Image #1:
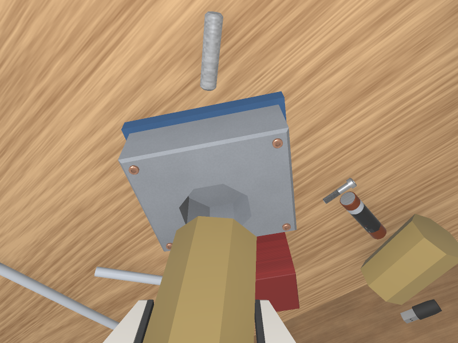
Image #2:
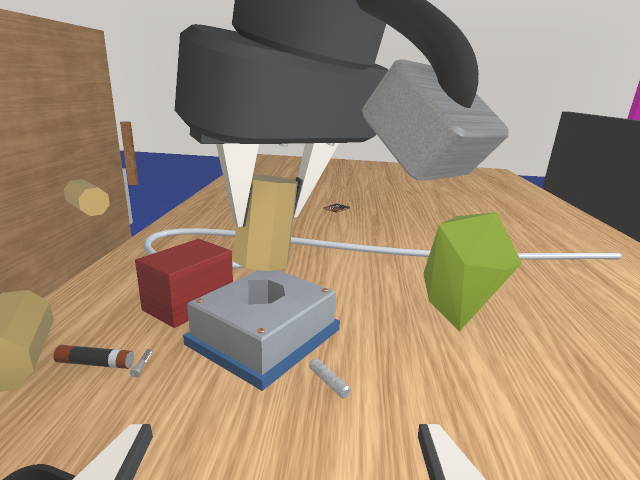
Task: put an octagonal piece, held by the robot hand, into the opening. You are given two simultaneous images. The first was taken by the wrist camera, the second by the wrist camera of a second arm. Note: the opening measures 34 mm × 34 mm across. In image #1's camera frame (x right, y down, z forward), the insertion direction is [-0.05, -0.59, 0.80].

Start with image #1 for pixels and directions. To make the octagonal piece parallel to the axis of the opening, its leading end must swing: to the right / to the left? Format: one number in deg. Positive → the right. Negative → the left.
-8
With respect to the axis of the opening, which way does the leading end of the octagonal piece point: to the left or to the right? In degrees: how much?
right, 8 degrees
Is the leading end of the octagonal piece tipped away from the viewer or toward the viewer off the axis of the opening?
toward
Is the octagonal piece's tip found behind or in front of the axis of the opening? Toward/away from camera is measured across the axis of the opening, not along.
in front
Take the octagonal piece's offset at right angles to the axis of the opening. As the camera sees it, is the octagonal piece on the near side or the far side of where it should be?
the near side
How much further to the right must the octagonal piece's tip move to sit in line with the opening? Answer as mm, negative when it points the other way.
0
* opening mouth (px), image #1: (215, 212)
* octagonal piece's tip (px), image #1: (216, 244)
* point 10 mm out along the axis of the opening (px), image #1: (216, 227)
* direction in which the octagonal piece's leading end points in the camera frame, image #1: [0.10, -0.61, 0.78]
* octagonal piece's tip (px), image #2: (261, 261)
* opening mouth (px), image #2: (258, 291)
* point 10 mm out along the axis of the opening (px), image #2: (258, 277)
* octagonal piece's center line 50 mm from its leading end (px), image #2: (269, 184)
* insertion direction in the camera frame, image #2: [-0.05, 0.92, 0.38]
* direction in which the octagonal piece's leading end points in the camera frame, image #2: [-0.13, 0.96, 0.26]
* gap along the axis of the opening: 23 mm
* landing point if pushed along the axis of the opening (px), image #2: (261, 292)
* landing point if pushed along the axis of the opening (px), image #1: (215, 207)
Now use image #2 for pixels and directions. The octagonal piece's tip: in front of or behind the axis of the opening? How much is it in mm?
in front, 2 mm
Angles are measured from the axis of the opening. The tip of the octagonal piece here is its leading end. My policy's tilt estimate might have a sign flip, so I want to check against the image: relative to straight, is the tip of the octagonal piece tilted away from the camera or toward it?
The tip is tilted toward the camera.
